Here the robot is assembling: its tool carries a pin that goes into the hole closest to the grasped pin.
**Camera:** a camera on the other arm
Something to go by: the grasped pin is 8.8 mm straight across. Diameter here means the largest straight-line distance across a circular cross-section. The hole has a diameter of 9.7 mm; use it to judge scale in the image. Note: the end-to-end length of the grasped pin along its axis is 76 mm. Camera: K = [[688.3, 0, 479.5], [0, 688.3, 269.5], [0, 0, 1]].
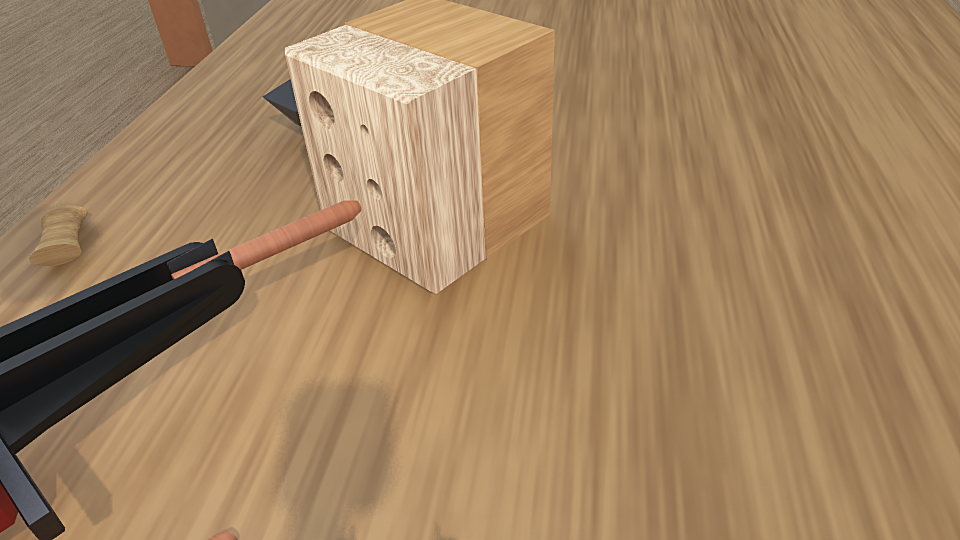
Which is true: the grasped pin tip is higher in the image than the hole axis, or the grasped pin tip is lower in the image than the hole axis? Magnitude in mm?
lower, 2.5 mm
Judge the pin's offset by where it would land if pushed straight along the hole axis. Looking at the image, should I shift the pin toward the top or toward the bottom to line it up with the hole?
Shift it toward the top of the image.
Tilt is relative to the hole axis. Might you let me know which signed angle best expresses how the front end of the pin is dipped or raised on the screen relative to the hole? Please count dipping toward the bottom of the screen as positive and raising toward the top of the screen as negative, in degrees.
+5.7°
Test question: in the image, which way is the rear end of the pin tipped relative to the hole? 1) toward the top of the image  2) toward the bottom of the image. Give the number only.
1
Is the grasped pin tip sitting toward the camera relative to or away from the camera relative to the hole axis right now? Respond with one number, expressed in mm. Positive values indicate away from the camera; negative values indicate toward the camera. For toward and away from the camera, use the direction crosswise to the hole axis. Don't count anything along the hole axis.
1.6
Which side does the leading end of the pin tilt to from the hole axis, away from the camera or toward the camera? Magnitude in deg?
toward, 7.9°
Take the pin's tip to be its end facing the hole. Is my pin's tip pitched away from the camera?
No.
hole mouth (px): (374, 189)
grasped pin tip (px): (358, 205)
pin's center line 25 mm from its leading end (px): (304, 229)
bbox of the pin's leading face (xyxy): [355, 200, 361, 210]
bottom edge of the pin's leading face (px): (361, 210)
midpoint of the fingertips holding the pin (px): (227, 264)
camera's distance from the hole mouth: 29.3 cm
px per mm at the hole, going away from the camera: 1.2
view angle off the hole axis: 60.3°
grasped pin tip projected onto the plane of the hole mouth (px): (376, 195)
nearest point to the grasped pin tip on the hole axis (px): (357, 199)
